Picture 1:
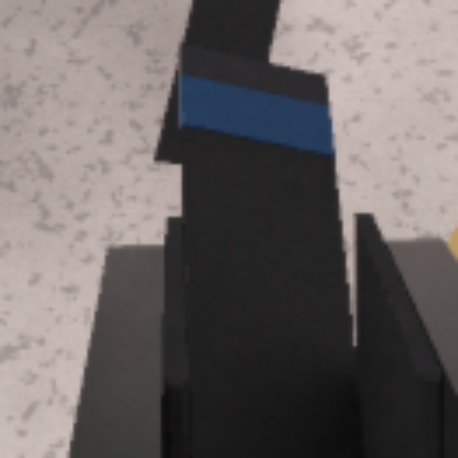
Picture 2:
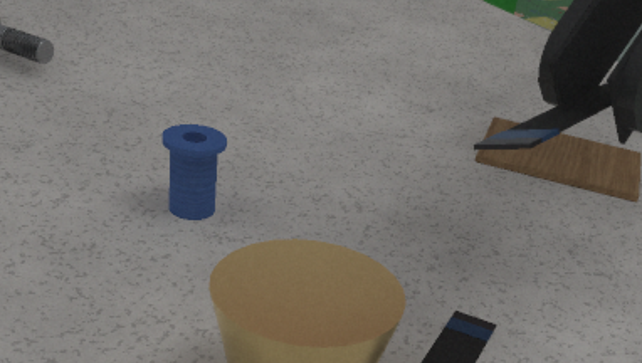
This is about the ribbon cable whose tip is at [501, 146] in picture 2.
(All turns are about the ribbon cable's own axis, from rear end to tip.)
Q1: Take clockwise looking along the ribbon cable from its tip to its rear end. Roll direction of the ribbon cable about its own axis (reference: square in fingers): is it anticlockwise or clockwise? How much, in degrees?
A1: anticlockwise, 18°
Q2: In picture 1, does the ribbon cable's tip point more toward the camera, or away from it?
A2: away
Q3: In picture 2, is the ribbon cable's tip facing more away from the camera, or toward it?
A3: toward
